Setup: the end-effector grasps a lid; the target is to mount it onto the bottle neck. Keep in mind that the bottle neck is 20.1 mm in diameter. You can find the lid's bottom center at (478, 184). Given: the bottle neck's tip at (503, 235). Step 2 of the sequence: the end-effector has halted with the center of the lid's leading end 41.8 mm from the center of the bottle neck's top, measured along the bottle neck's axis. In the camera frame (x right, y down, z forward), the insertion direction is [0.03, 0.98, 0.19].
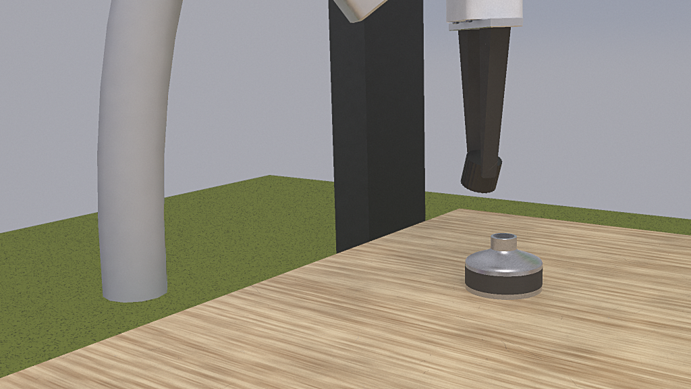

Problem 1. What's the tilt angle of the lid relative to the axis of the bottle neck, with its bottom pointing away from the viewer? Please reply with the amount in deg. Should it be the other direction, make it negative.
17
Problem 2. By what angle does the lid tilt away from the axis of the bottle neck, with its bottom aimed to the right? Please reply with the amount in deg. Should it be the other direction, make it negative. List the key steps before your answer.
Bottom at (478, 184)
10 mm back along its center line: (480, 172)
If it were straight, that would be at (478, 171)
The difference has a component of 2.7 px to the right
At about 1.33 px/mm, that's 2.7 / 1.33 = 2.0 mm
Its tail end leans asin(2.0 / 10) = 12° that way, so its bottom points to the left
Final answer: -12
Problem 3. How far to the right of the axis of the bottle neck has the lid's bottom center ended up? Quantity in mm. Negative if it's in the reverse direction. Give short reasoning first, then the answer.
Bottom at (478, 184), bottle neck at (503, 235)
Gap along the axis ≈ 41.8 mm
Pushed straight on, it lands at (477, 237)
Its miss has a component of 25.9 px to the left
Scale that way ≈ 1.31 px/mm
Offset = 25.9 / 1.31 = 19.8 mm
Final answer: -19.8
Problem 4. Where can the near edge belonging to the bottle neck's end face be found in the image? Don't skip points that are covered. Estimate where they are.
(503, 238)
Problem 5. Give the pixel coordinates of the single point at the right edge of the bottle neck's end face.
(516, 236)
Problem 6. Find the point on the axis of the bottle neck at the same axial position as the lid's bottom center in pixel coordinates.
(504, 183)
